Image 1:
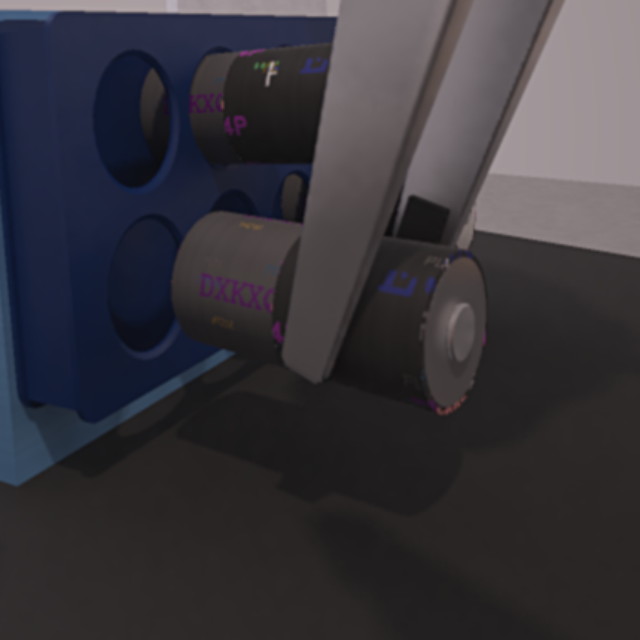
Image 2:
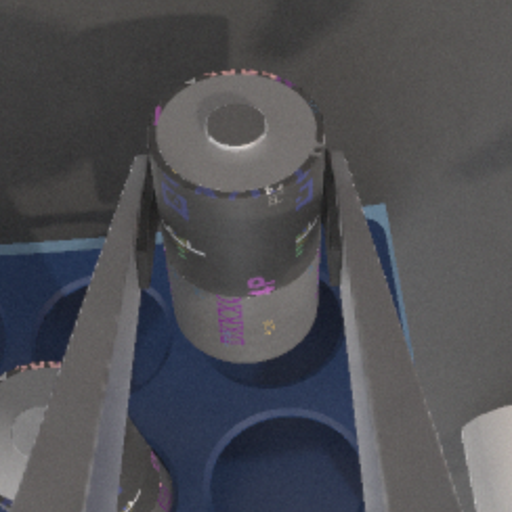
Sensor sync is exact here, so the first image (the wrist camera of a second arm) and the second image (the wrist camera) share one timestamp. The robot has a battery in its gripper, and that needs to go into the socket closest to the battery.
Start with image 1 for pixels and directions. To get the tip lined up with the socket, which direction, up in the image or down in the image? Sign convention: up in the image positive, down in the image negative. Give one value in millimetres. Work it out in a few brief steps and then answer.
Tip at (213, 276), socket at (151, 285)
Gap along the axis ≈ 16.3 mm
Pushed straight in, it lands at (160, 271)
Its miss has a component of 15.0 px up in the image
Scale that way ≈ 3.87 px/mm
Offset = 15.0 / 3.87 = 3.9 mm
Answer: -3.9
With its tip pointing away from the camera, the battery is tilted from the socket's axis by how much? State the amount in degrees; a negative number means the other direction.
5
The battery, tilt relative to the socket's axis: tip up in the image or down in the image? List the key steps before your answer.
Tip at (213, 276)
50 mm back along its center line: (404, 319)
If it were straight, that would be at (414, 296)
The difference has a component of 24.4 px down in the image
At about 4.81 px/mm, that's 24.4 / 4.81 = 5.1 mm
Its rear end leans asin(5.1 / 50) = 6° that way, so its tip points up in the image
Answer: up
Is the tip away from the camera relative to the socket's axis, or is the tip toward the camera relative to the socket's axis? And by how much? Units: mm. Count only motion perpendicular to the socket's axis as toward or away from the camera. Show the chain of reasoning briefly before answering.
Image 1: tip at (213, 276), socket at (151, 285)
Image 2: tip at (245, 302), socket at (271, 320)
Let g be the gap along the axis, d the offset away from image 1's camera, and s the offset downward in image 1
s ≈ -3.9 mm
In image 1 it looks 15.1 mm out along the axis: 0.82 g + 0.58 d + 0.01 s = 15.1
In image 2 it looks -4.6 mm across the axis (right is positive): -0.9 d + 0.43 s = -4.6
Solving: g = 16.2 mm, d = 3.2 mm
Answer: 3.2 mm away
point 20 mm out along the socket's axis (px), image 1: (218, 293)
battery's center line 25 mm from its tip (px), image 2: (242, 241)
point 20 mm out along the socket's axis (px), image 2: (260, 283)
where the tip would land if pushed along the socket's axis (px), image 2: (255, 332)
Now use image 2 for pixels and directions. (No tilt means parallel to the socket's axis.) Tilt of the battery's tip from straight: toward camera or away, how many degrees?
Toward, 3°
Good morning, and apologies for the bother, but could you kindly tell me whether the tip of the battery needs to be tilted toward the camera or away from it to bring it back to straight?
Away
